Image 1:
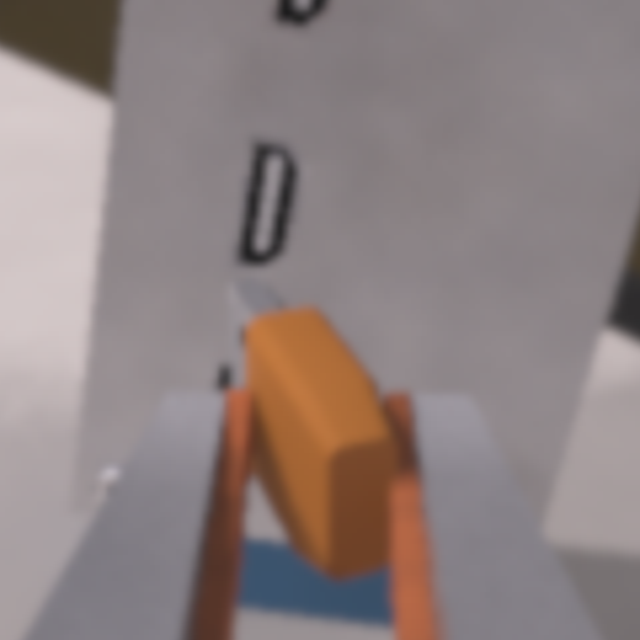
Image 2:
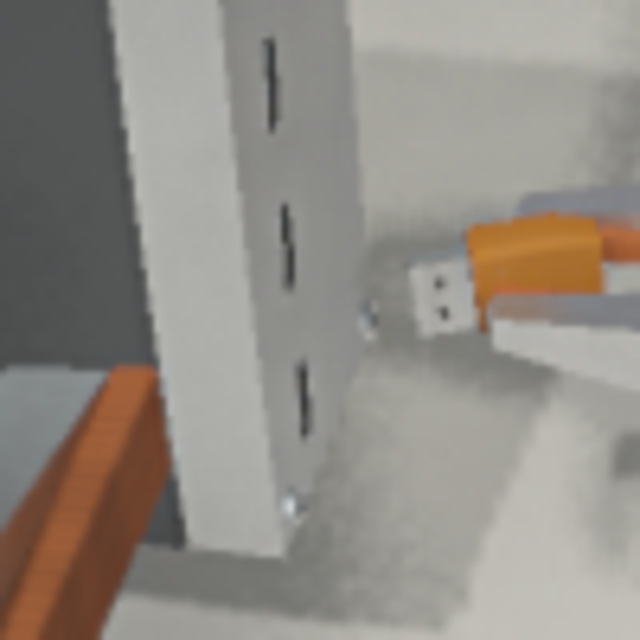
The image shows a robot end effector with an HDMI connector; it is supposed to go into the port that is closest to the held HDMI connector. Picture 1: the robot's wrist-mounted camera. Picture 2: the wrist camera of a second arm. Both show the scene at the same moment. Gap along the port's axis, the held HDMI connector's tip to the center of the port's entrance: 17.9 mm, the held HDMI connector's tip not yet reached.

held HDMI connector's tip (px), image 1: (253, 341)
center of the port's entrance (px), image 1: (268, 207)
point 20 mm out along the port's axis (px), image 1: (258, 298)
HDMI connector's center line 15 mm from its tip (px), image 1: (306, 424)
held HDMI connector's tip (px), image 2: (410, 292)
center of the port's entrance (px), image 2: (287, 247)
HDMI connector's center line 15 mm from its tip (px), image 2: (513, 274)
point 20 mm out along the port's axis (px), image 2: (422, 261)
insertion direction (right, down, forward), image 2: [-1.00, -0.08, 0.04]
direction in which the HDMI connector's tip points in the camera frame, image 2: [-0.96, 0.16, -0.23]
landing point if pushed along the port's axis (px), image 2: (291, 280)
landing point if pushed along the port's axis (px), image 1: (262, 256)
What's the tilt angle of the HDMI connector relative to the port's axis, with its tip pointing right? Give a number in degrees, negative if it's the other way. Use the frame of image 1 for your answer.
-21
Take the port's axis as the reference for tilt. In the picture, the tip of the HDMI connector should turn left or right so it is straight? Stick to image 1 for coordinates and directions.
right
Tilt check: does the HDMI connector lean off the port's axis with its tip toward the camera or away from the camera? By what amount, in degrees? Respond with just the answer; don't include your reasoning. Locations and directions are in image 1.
3 degrees away
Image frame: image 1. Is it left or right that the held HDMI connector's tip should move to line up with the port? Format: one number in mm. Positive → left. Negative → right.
0
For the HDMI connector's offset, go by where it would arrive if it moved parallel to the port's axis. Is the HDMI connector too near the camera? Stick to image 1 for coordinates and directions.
No
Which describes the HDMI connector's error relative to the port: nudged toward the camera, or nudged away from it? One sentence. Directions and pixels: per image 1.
It's nudged away from the camera.
